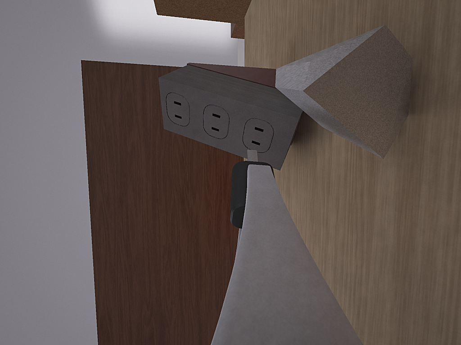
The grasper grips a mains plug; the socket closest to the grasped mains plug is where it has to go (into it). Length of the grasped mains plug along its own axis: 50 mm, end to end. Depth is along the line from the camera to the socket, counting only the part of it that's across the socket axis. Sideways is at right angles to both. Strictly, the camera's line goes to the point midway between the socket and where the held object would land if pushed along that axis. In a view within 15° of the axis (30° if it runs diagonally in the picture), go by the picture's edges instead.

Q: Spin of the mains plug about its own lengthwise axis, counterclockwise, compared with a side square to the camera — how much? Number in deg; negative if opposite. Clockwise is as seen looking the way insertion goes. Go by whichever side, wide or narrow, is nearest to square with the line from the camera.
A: -11
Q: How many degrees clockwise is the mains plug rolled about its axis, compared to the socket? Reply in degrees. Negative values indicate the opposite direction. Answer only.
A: -2
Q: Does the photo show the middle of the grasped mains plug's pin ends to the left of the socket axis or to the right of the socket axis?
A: right
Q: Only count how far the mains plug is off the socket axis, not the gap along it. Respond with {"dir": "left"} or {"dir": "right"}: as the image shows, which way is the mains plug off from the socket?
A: {"dir": "right"}
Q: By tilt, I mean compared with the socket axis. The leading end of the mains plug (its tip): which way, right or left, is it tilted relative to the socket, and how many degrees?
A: Left, 22°
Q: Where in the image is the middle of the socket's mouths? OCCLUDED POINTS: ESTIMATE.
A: [257, 136]
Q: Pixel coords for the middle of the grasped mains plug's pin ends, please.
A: [250, 157]
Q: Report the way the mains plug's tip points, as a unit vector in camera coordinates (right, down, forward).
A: [0.03, -0.68, 0.73]
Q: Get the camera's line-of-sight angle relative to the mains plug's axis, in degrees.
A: 40
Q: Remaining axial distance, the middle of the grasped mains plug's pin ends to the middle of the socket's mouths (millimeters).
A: 29.7 mm
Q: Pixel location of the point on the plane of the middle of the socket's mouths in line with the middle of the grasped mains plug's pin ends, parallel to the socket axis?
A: [263, 137]
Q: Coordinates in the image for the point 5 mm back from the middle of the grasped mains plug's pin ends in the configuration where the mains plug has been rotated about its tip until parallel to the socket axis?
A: [248, 161]
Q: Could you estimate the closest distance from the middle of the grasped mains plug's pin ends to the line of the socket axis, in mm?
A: 4.7
